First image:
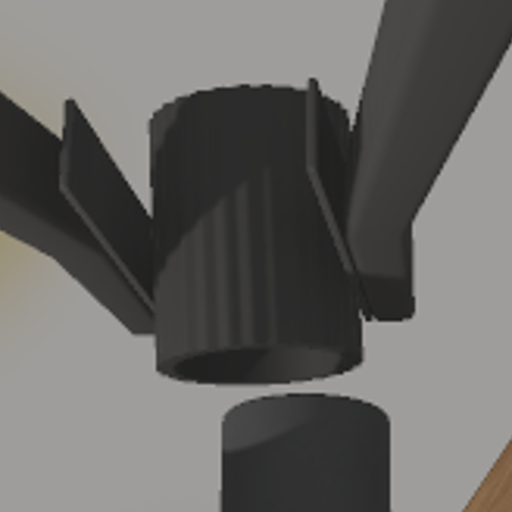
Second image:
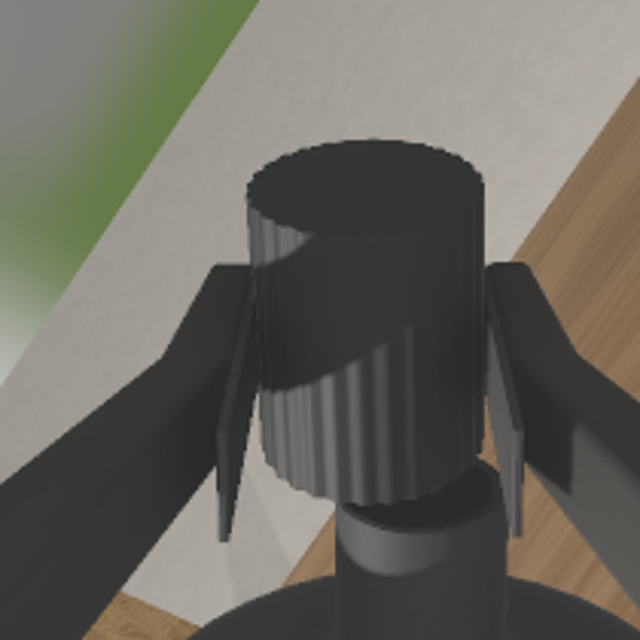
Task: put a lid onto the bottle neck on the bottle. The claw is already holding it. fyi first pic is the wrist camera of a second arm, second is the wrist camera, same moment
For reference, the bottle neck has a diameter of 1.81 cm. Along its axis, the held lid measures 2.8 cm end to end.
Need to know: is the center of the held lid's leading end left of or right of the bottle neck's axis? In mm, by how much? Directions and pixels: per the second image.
left, 5 mm

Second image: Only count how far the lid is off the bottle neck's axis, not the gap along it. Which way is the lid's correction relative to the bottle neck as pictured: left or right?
Right

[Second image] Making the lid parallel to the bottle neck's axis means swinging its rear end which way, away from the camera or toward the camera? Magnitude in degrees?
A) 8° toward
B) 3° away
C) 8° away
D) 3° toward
C

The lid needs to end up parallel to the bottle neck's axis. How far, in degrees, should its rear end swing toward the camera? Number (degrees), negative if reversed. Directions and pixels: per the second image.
-8

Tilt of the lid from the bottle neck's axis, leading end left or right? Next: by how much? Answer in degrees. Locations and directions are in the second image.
right, 1°

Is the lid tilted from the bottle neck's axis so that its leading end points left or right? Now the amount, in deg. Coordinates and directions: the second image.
right, 1°

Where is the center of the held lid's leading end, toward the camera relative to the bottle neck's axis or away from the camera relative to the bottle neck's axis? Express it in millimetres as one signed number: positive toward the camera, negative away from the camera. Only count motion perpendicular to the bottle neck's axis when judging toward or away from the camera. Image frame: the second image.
1
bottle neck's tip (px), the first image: (306, 418)
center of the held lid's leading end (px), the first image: (260, 366)
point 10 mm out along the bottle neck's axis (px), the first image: (306, 331)
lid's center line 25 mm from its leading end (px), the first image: (250, 148)
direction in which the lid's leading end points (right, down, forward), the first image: [0.05, 0.98, -0.19]
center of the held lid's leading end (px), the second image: (373, 435)
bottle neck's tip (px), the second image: (421, 485)
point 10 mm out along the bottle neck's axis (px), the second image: (422, 395)
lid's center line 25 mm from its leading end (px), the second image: (366, 213)
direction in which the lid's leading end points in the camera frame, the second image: [0.01, 0.94, 0.33]
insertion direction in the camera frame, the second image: [-0.01, 0.98, 0.20]
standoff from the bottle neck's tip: 6 mm
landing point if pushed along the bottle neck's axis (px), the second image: (373, 489)
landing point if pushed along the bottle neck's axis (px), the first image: (259, 418)

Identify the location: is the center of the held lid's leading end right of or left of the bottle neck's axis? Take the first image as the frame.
left

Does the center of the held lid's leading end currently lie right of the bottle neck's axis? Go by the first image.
no
